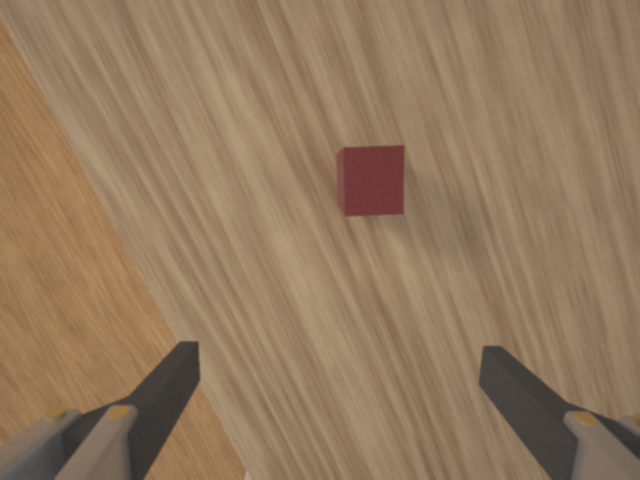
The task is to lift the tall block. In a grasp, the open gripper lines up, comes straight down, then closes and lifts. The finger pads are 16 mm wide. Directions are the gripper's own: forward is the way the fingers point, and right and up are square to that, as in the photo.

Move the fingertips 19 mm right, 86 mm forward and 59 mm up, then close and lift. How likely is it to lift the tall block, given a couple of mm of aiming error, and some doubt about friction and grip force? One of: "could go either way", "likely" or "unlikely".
likely

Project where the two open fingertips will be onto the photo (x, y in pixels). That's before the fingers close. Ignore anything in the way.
(277, 189) and (456, 193)

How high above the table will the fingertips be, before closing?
26 mm

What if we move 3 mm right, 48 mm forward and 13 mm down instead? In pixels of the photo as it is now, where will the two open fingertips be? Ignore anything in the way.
(237, 334) and (440, 337)

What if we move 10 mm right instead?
(227, 361) and (507, 366)

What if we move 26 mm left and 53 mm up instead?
(117, 218) and (423, 224)
